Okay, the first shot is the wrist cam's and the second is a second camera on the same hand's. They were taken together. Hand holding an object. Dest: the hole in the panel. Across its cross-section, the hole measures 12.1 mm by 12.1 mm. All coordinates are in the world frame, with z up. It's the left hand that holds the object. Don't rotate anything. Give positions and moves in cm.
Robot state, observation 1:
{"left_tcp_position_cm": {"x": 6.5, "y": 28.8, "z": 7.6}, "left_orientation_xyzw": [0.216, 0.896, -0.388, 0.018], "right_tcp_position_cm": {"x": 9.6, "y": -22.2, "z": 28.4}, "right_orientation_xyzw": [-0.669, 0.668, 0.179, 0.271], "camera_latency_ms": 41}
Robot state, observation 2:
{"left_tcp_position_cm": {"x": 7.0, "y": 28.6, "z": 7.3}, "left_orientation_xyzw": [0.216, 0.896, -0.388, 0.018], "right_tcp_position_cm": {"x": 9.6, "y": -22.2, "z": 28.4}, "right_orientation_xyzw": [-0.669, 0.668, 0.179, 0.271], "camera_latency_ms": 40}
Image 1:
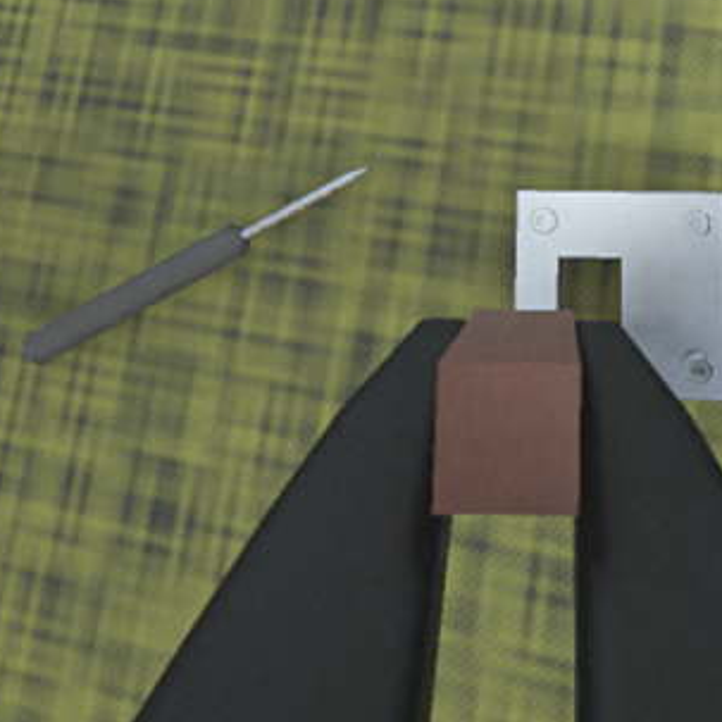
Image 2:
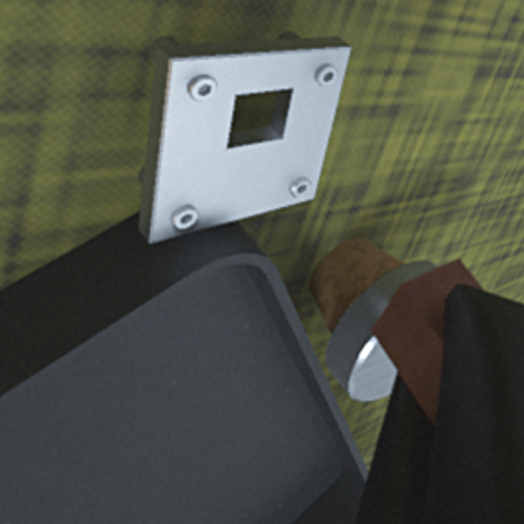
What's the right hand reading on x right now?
9.6 cm
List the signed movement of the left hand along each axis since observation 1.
{"x": 0.5, "y": -0.2, "z": -0.3}
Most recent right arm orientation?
[-0.669, 0.668, 0.179, 0.271]
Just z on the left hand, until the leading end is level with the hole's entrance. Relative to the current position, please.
{"x": 0.0, "y": 0.0, "z": -5.1}
